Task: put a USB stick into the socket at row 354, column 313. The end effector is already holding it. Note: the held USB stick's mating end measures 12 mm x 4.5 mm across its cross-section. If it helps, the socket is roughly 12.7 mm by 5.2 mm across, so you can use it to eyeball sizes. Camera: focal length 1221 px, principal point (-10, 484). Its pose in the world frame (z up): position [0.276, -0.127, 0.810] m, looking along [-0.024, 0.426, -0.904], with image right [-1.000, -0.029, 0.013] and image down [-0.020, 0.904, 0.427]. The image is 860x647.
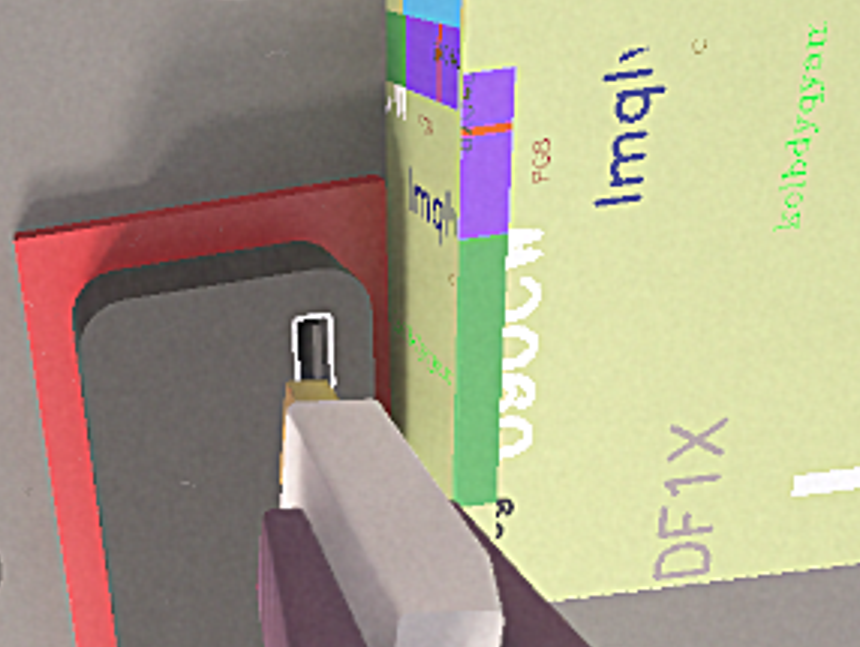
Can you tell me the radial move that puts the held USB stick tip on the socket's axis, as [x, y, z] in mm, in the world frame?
[-21.1, 15.0, 0.0]

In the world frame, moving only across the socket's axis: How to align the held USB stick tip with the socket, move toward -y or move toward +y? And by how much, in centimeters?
+y, 1.5 cm

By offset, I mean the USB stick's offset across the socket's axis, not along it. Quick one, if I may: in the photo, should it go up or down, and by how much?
Down, 16 mm

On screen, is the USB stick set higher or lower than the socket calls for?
higher

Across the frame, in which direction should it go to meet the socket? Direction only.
right

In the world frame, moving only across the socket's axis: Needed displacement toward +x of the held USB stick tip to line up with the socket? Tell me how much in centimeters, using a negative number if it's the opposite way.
-2.1

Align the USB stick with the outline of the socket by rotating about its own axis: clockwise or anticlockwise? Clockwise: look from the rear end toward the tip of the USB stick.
Anticlockwise

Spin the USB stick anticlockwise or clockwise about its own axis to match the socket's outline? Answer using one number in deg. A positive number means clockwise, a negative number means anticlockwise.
-6

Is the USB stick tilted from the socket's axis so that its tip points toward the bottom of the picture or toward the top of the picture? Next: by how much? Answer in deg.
Down, 1°

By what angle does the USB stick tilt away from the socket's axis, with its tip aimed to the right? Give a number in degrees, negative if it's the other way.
3

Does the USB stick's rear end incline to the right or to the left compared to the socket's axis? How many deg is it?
Left, 3°

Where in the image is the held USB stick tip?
(303, 431)

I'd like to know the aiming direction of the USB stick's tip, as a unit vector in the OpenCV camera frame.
[0.03, -0.42, 0.91]

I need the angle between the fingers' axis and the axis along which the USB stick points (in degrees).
9°

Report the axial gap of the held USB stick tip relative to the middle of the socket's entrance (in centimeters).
7.0 cm

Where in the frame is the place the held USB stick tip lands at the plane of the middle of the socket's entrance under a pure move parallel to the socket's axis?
(197, 263)

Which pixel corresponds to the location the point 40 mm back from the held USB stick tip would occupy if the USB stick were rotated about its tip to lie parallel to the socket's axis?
(425, 625)
